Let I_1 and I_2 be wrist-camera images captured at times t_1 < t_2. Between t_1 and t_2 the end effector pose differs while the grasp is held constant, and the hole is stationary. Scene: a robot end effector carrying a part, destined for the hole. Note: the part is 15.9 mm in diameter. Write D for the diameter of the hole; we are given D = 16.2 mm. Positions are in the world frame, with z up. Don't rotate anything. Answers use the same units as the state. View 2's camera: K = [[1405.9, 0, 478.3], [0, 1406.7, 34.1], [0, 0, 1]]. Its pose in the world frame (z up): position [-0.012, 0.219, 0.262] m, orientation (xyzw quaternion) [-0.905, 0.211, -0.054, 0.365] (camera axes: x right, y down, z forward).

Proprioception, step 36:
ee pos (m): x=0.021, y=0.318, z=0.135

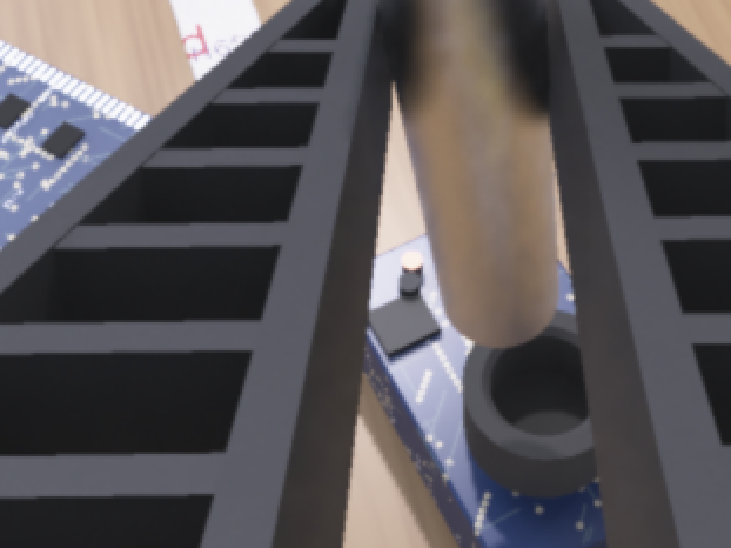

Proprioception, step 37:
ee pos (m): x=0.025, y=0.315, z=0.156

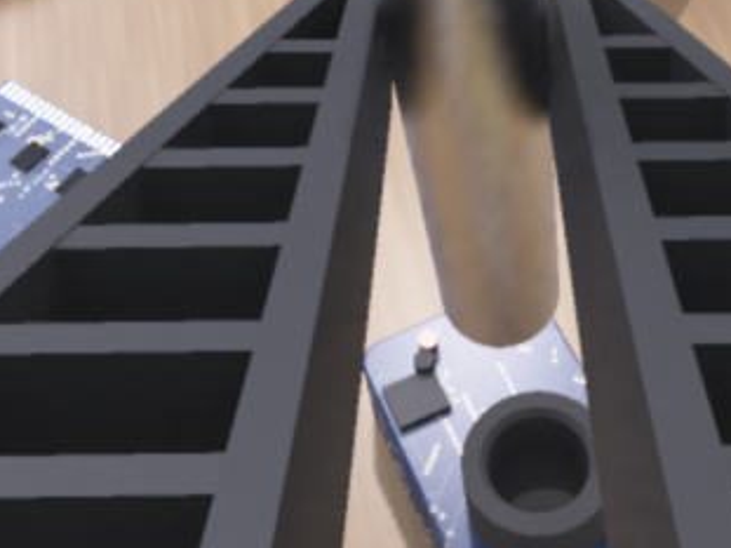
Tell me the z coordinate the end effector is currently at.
0.156 m
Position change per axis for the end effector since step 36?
x=0.004, y=-0.003, z=0.021
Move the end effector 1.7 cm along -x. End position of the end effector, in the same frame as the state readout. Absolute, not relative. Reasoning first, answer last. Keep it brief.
Now at x=0.025, y=0.315, z=0.156
Move by x=-0.017, y=0.000, z=0.000
x: 0.025 - 0.017 = 0.008
y: 0.315 + 0.000 = 0.315
z: 0.156 + 0.000 = 0.156
Answer: x=0.008, y=0.315, z=0.156
